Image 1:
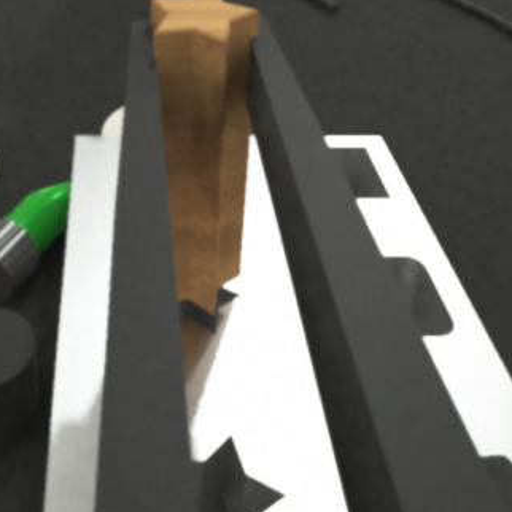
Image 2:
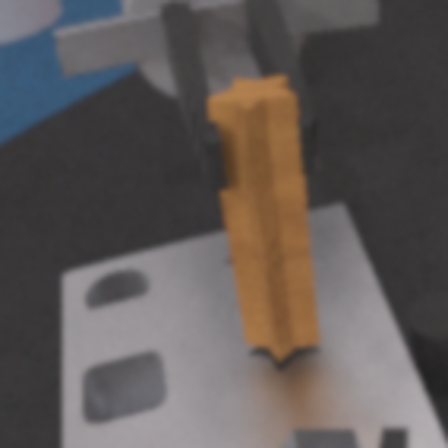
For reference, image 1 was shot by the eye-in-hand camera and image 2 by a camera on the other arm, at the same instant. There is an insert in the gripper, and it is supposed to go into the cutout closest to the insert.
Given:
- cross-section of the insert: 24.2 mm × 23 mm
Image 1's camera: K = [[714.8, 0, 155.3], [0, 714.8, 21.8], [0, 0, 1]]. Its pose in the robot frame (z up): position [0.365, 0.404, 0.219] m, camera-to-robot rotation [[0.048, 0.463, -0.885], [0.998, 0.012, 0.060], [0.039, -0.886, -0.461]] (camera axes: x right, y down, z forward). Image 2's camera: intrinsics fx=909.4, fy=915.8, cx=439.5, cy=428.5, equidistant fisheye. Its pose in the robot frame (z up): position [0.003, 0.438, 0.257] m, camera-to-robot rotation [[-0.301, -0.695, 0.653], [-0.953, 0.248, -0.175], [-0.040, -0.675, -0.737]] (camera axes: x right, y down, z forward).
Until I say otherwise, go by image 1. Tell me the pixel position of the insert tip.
(194, 279)
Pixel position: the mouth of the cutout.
(195, 295)
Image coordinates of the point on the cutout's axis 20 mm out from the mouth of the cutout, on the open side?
(200, 241)
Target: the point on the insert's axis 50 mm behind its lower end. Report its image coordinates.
(197, 136)
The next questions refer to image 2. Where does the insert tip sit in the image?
(284, 337)
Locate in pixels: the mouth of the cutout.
(285, 344)
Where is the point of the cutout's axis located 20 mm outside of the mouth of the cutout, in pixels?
(275, 296)
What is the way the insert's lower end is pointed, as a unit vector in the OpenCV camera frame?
[0.00, 0.72, 0.69]
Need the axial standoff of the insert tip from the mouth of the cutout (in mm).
4.4 mm
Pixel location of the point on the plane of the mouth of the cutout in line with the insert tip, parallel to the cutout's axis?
(287, 347)
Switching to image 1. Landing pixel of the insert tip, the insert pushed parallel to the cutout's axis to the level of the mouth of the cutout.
(193, 291)
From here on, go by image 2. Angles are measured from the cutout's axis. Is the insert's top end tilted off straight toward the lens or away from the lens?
Away from the lens, 3.1 degrees.
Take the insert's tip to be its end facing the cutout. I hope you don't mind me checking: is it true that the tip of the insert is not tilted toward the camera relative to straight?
No
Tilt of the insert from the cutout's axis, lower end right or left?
Left
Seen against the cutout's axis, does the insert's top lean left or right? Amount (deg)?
Right, 3.0°
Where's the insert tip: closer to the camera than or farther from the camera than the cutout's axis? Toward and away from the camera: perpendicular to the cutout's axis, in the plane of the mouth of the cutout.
Closer
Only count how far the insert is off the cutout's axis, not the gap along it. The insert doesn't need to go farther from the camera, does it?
Yes, it does.
